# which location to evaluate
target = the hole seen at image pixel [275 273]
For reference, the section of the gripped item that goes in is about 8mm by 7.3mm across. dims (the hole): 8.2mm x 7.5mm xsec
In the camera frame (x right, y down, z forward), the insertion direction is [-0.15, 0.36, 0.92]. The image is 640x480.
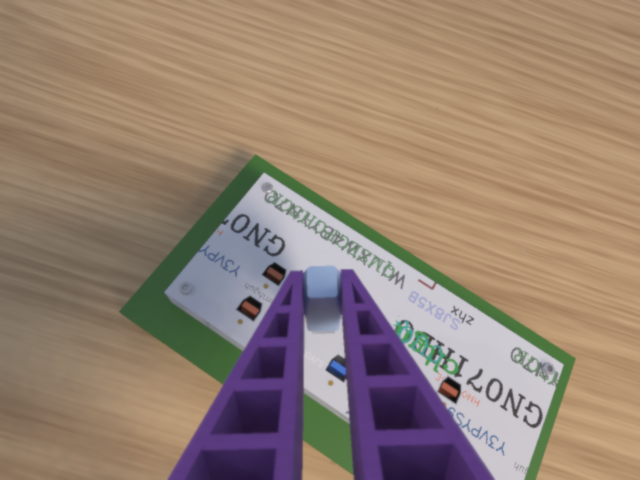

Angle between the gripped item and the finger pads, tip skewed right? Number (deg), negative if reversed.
0
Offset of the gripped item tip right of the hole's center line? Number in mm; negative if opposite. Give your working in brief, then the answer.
Tip at (323, 324), hole at (275, 273)
Gap along the axis ≈ 10.5 mm
Pushed straight in, it lands at (318, 329)
Its miss has a component of 44.5 px right
Scale that way ≈ 2.56 px/mm
Offset = 44.5 / 2.56 = 17.4 mm
Answer: 17.4
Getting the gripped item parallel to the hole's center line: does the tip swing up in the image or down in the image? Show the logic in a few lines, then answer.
Tip at (323, 324)
30 mm back along its center line: (322, 293)
If it were straight, that would be at (340, 304)
The difference has a component of 10.9 px up in the image
At about 3.32 px/mm, that's 10.9 / 3.32 = 3.3 mm
Its tail end leans asin(3.3 / 30) = 6° that way, so its tip points down in the image
Answer: up
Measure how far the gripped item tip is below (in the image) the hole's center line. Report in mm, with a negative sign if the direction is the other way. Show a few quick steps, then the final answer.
Tip at (323, 324), hole at (275, 273)
Gap along the axis ≈ 10.5 mm
Pushed straight in, it lands at (318, 329)
Its miss has a component of 54.3 px down in the image
Scale that way ≈ 2.52 px/mm
Offset = 54.3 / 2.52 = 21.5 mm
Answer: 21.5
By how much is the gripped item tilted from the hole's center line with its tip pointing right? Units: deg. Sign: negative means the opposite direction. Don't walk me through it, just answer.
10
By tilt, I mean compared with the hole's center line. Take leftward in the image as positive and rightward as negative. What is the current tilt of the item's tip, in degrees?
-10°
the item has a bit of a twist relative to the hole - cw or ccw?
ccw
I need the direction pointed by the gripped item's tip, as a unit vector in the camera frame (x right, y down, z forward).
[0.02, 0.47, 0.88]
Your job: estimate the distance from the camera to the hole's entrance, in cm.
16.6 cm
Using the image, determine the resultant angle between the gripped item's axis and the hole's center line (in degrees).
12°
